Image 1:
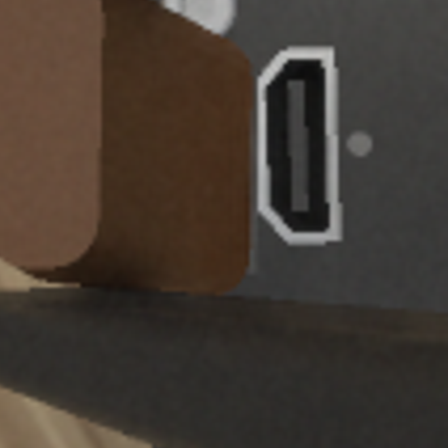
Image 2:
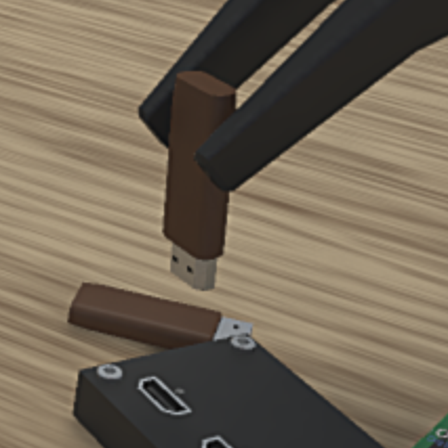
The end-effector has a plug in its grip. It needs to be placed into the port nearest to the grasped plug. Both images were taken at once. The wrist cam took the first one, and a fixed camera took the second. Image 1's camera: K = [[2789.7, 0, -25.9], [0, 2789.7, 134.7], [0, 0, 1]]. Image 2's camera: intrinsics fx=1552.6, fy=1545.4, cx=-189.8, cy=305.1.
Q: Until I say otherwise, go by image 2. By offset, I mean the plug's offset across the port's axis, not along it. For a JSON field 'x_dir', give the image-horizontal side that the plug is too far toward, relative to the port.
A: right

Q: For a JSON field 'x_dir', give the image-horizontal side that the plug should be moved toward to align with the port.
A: left

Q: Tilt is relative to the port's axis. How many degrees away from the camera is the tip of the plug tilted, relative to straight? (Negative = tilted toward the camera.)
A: -2°

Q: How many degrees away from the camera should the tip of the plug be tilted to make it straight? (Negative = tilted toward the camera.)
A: 2°

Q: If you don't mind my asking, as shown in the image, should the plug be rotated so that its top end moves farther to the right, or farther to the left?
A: Its top end should move 5° farther to the right.

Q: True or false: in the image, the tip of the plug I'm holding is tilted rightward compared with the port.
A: True

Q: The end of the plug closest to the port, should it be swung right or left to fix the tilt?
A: It should be swung left.

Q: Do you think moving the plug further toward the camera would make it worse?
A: Yes
